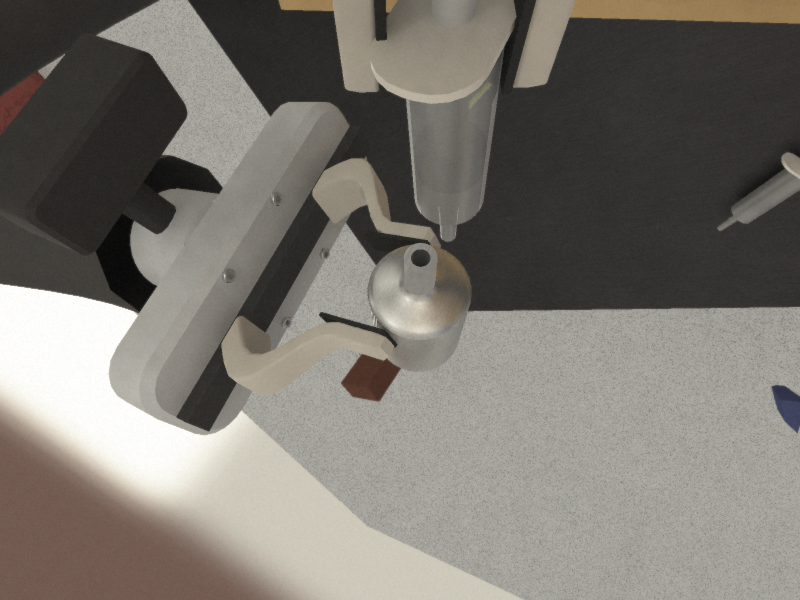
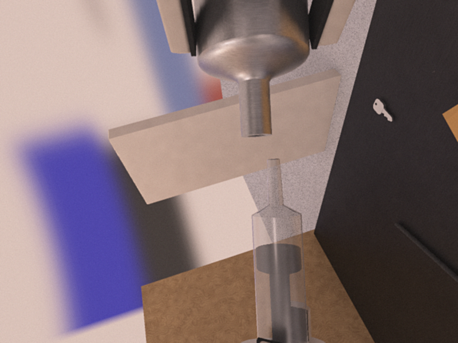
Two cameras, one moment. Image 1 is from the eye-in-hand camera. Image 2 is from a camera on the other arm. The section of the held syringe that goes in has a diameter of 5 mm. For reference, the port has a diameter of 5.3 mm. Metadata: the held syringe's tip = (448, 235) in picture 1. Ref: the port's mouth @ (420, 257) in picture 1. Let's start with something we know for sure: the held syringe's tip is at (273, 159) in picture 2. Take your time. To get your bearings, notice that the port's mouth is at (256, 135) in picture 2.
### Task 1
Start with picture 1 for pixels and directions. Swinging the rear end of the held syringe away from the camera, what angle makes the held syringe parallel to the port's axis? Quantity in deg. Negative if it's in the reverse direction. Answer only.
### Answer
-1
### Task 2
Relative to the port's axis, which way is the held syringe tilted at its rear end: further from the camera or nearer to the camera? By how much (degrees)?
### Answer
1° further
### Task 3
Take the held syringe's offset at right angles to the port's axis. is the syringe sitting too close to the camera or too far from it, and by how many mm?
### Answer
too far from the camera, 3.6 mm
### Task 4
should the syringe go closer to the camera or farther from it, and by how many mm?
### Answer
closer to the camera, 3.6 mm
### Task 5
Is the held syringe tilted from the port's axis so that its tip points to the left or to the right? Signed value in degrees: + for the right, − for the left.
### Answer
+3
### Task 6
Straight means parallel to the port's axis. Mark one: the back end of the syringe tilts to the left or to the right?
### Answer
left
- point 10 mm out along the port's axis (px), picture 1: (421, 240)
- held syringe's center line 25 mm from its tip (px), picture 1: (449, 175)
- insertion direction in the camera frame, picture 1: [0.03, 0.36, 0.93]
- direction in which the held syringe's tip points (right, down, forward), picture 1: [0.08, 0.37, 0.93]
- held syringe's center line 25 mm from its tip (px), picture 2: (277, 237)
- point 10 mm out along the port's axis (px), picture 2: (258, 169)
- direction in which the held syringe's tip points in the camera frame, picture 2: [-0.05, -1.00, 0.02]
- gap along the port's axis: 7.2 mm
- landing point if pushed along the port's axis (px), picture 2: (272, 136)
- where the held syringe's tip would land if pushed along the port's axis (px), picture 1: (446, 248)
